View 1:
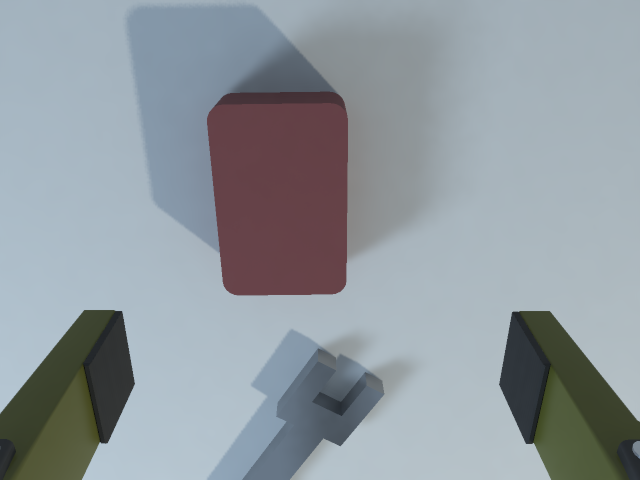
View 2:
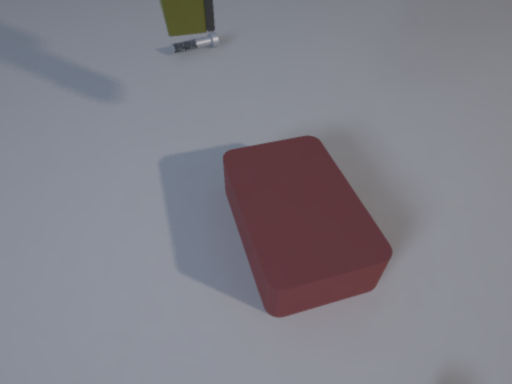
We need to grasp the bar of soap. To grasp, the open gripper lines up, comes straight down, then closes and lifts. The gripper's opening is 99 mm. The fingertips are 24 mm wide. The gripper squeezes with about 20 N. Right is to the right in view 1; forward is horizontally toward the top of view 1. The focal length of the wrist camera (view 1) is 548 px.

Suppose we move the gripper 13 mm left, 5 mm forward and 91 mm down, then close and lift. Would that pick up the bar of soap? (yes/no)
yes

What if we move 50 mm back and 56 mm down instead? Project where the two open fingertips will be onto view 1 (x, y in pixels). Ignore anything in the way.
(192, 367) and (444, 368)

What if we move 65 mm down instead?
(183, 243) and (451, 243)

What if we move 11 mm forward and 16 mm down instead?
(141, 280) and (493, 281)
